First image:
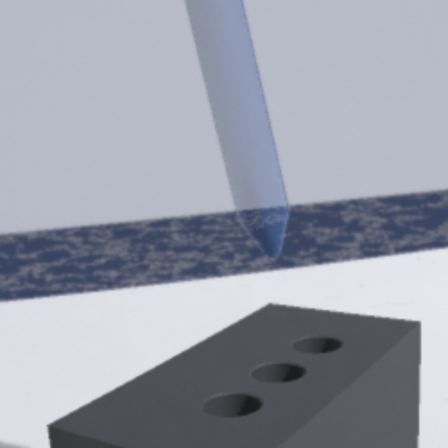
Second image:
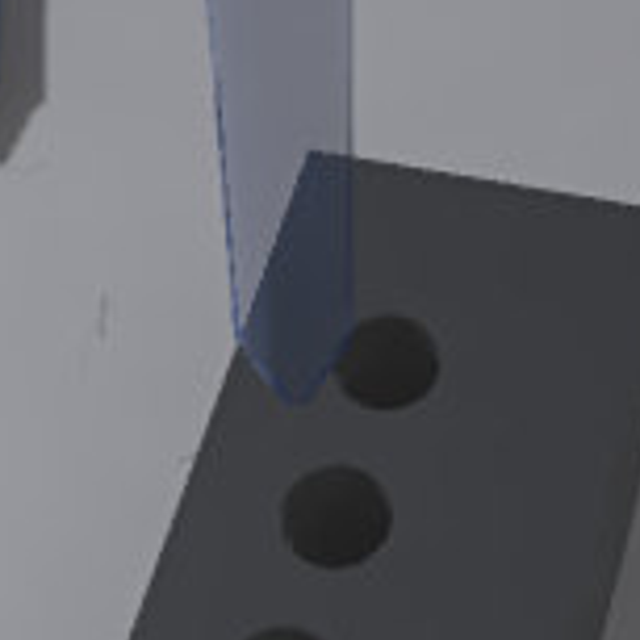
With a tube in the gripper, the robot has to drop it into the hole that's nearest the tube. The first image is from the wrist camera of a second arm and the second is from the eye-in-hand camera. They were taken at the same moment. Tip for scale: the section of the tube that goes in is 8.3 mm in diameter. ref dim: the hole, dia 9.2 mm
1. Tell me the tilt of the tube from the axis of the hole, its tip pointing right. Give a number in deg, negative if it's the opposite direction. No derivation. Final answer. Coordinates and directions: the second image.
-11
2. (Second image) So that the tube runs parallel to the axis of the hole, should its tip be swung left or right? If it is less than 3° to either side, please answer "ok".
Right
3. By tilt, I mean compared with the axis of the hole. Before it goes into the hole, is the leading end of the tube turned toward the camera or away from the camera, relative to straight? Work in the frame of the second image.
toward
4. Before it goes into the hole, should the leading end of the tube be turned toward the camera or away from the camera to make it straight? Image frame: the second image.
away
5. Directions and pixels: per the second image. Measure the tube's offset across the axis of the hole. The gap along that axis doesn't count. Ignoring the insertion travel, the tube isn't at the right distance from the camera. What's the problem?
It's too far from the camera.
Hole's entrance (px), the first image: [277, 371]
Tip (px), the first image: [273, 255]
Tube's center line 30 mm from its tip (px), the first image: [232, 78]
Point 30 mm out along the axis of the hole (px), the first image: [271, 197]
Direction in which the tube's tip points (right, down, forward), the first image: [0.22, 0.91, 0.36]
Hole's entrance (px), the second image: [337, 515]
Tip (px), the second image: [296, 395]
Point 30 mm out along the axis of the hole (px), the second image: [276, 343]
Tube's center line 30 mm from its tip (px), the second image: [282, 64]
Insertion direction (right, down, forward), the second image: [0.18, 0.44, 0.88]
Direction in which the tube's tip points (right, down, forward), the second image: [0.04, 0.63, 0.77]
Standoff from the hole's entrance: 20.6 mm
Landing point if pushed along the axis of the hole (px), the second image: [336, 506]
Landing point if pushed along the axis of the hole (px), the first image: [277, 373]
